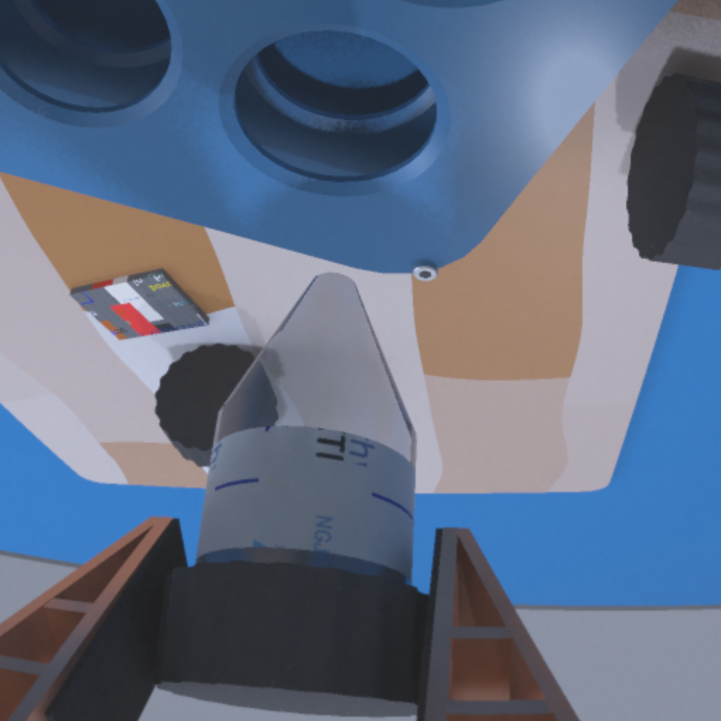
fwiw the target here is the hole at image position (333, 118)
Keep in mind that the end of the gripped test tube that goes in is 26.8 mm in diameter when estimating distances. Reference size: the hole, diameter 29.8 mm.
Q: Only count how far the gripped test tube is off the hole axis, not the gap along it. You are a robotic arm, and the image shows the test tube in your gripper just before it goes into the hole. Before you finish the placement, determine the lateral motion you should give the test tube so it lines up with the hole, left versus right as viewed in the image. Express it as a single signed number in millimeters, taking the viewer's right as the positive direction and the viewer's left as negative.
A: -3.9 mm

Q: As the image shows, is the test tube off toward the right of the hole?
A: Yes

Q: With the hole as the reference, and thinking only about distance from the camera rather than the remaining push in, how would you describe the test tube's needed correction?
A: Closer to the camera

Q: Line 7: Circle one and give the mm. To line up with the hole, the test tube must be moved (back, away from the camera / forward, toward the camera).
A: Forward, toward the camera, 17.8 mm

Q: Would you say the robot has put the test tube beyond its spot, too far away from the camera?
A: Yes
